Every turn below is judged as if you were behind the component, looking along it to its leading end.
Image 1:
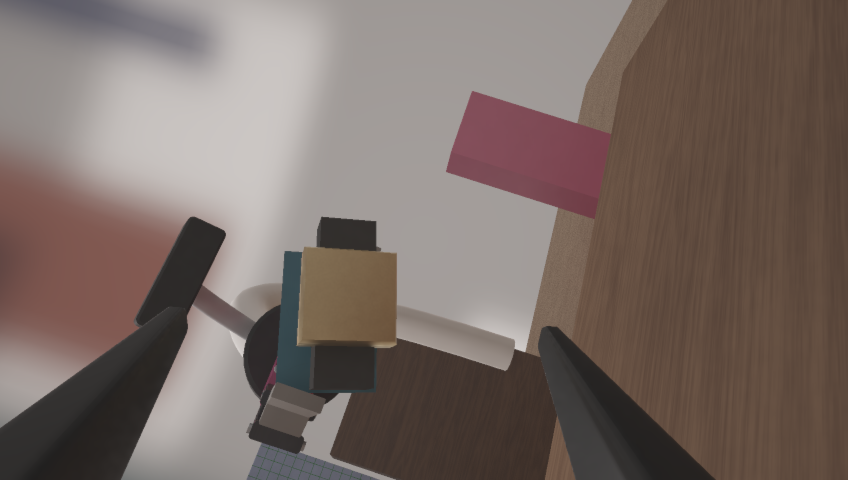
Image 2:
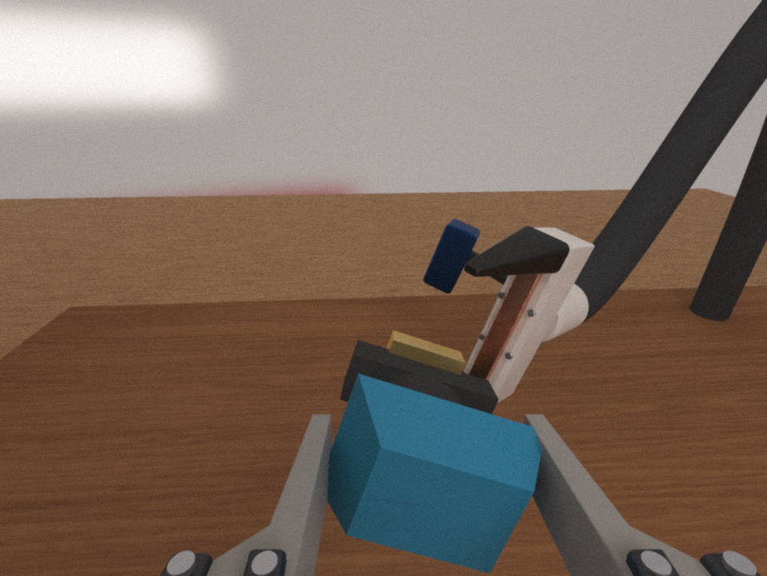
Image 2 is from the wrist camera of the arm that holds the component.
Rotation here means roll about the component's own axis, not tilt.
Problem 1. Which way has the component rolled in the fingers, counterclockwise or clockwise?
Clockwise

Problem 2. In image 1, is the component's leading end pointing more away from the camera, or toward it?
Toward

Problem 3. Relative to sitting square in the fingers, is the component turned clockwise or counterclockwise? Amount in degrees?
19° clockwise
